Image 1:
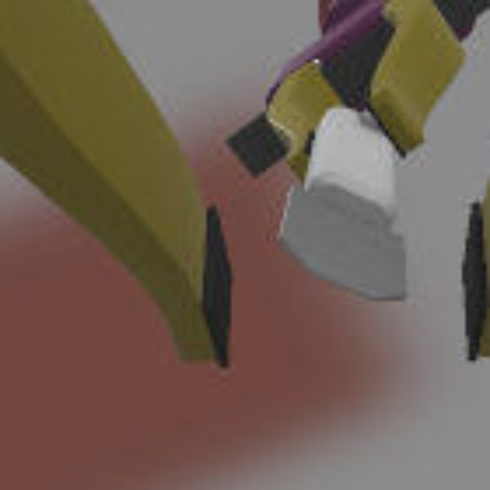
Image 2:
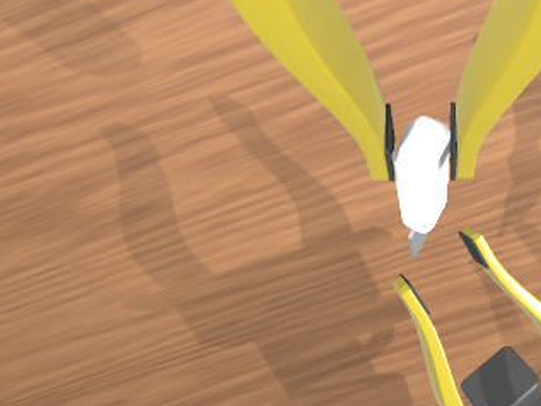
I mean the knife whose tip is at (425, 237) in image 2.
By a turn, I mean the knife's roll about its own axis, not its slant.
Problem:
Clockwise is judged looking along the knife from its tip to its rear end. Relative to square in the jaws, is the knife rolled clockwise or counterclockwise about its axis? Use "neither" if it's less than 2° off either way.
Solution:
Counterclockwise
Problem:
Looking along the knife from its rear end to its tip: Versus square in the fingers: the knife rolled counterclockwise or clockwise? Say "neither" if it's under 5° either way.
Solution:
Clockwise
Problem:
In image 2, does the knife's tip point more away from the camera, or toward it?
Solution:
Away
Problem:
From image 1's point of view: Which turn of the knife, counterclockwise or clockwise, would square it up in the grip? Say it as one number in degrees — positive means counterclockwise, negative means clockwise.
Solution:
-27
